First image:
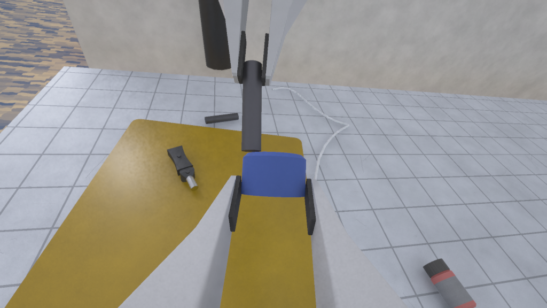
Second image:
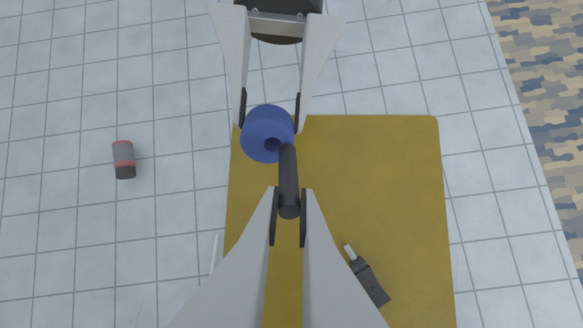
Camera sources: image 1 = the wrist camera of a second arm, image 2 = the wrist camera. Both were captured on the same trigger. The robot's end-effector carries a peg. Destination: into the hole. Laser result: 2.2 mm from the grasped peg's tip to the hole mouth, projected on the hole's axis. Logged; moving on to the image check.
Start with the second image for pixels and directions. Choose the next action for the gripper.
Swing the peg's rear end 2° to the left, pivoting on its leading end. Move the peg 1.05 cm to the left and 0.22 cm toward the viewer. Then push it straight in.
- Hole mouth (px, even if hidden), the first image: (267, 154)
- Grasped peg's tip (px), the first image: (251, 150)
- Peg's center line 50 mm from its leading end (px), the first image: (252, 74)
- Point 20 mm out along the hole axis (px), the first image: (269, 123)
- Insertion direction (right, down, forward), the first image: [-0.04, 0.99, -0.11]
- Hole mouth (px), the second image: (272, 144)
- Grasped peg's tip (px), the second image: (287, 150)
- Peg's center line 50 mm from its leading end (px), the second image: (289, 203)
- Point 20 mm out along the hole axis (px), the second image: (270, 162)
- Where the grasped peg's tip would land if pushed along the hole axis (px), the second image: (287, 148)
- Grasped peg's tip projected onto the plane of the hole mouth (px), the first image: (251, 154)
